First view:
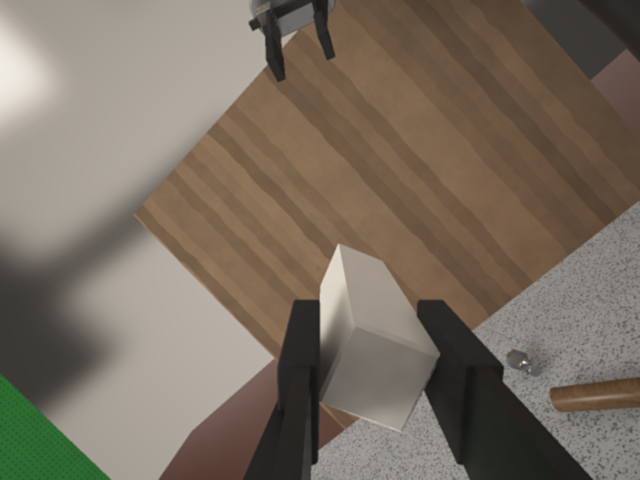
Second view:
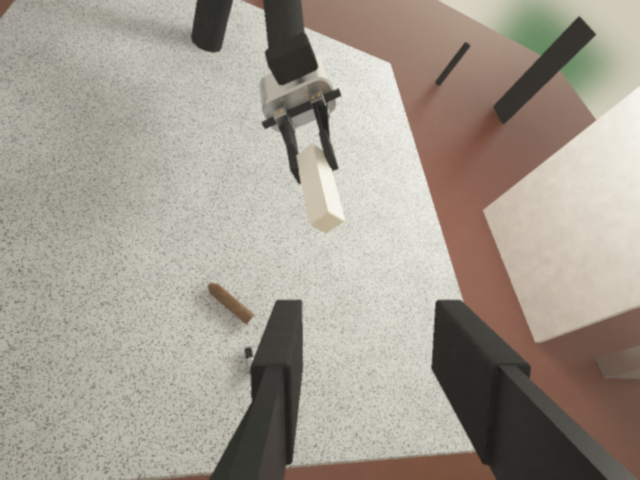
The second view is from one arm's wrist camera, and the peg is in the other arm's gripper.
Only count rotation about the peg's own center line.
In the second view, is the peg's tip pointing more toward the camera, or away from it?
toward
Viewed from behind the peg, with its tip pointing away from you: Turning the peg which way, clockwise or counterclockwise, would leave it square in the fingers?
counterclockwise
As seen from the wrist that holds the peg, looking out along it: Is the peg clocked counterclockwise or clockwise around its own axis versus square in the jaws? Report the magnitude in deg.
clockwise, 22°
